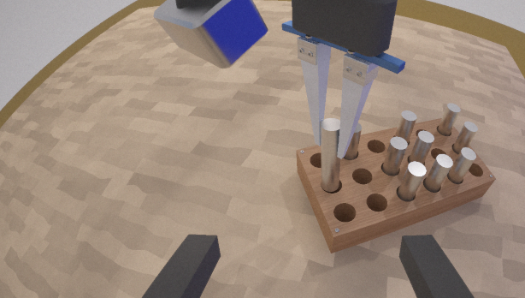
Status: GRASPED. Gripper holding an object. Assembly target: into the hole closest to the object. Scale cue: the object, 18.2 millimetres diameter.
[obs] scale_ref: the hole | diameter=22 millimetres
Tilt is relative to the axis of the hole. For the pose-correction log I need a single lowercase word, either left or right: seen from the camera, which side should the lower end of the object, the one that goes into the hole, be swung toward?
left
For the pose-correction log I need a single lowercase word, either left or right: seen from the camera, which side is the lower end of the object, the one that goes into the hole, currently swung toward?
right
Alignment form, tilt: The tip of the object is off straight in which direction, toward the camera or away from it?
The tip is off straight by 4° toward the camera.
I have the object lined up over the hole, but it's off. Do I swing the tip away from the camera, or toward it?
Away from the camera.
